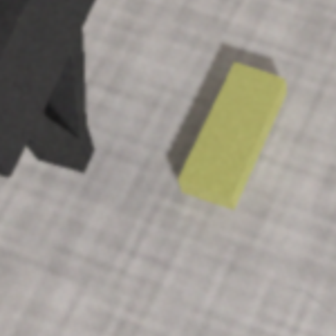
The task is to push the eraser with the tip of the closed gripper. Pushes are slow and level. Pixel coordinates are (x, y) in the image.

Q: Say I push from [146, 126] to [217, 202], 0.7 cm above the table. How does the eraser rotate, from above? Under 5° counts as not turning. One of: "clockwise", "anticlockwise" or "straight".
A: anticlockwise
